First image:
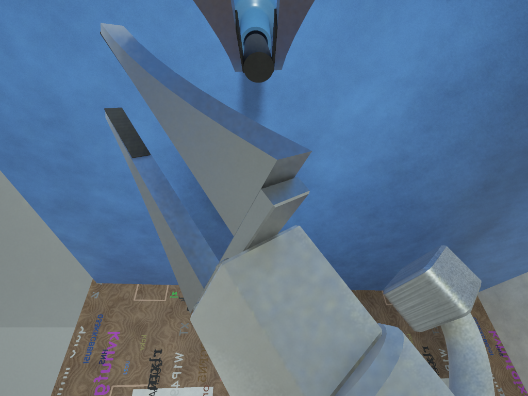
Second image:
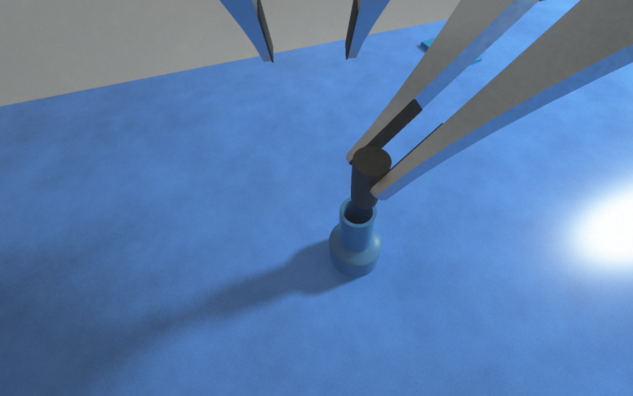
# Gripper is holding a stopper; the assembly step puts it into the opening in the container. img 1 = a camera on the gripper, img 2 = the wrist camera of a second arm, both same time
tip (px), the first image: (255, 46)
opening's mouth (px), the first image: (255, 44)
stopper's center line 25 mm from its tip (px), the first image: (258, 64)
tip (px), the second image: (364, 197)
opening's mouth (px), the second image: (357, 211)
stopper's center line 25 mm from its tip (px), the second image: (370, 167)
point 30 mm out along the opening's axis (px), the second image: (361, 177)
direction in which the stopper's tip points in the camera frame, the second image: [0.02, 0.55, 0.83]
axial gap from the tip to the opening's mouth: 10.7 mm
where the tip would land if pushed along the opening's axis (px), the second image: (363, 208)
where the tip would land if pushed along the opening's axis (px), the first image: (255, 38)
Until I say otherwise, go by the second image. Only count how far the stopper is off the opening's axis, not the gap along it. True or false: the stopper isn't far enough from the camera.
False
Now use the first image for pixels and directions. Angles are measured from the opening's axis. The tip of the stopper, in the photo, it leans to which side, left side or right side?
left
